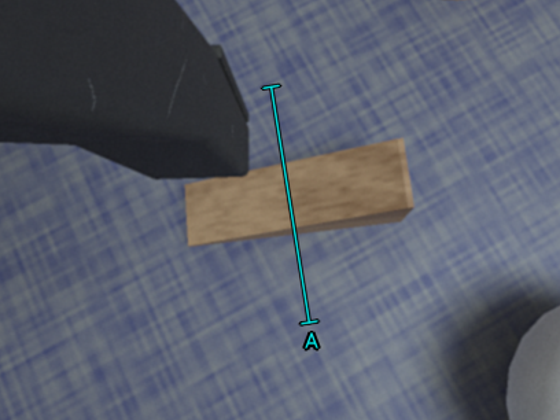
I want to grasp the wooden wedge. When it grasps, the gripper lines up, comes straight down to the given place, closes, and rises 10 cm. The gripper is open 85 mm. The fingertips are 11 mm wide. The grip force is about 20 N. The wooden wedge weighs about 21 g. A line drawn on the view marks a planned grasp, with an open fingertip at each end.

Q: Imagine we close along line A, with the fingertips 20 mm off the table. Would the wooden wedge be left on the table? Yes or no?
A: Yes
